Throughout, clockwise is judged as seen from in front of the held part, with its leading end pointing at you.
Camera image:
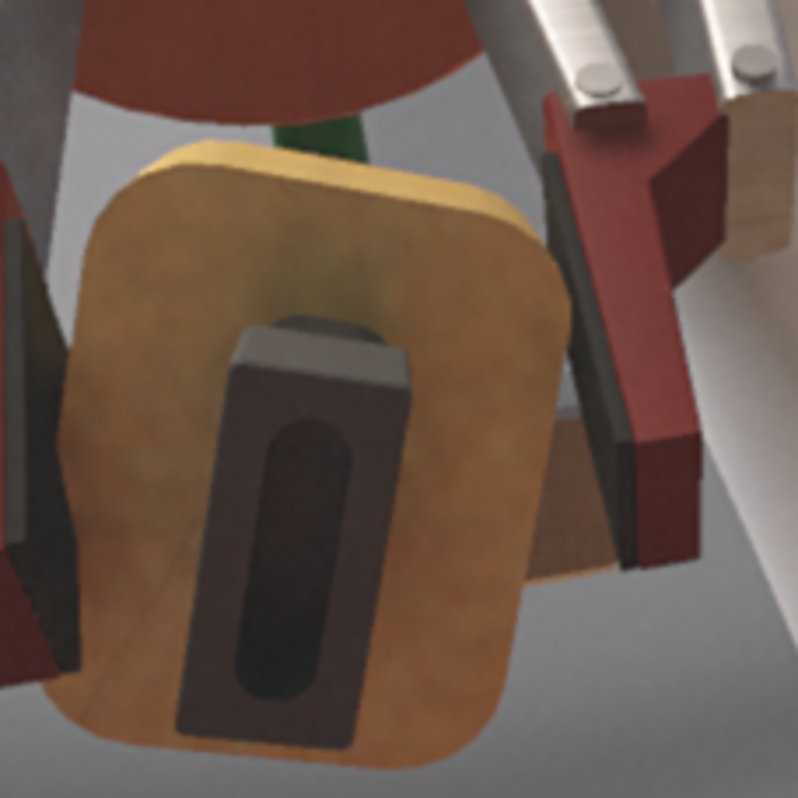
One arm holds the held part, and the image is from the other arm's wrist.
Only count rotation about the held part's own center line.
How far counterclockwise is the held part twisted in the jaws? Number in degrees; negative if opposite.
-18
